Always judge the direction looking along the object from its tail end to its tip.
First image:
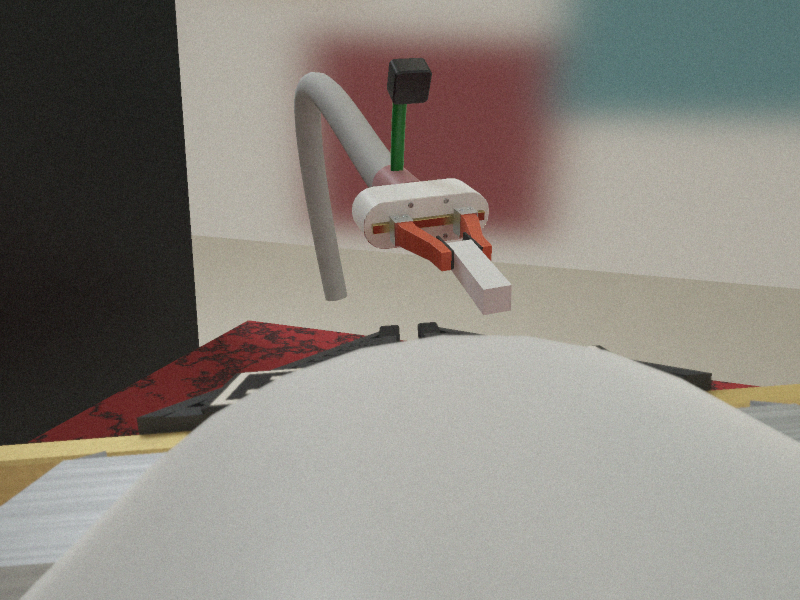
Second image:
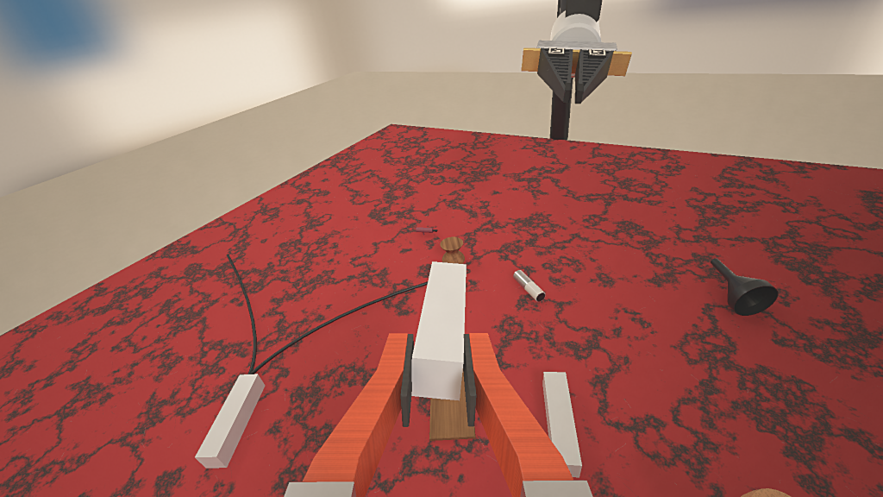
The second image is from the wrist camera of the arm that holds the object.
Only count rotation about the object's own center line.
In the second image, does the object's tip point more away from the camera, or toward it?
Away
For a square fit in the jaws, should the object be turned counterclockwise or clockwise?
Counterclockwise
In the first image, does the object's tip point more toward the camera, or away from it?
Toward
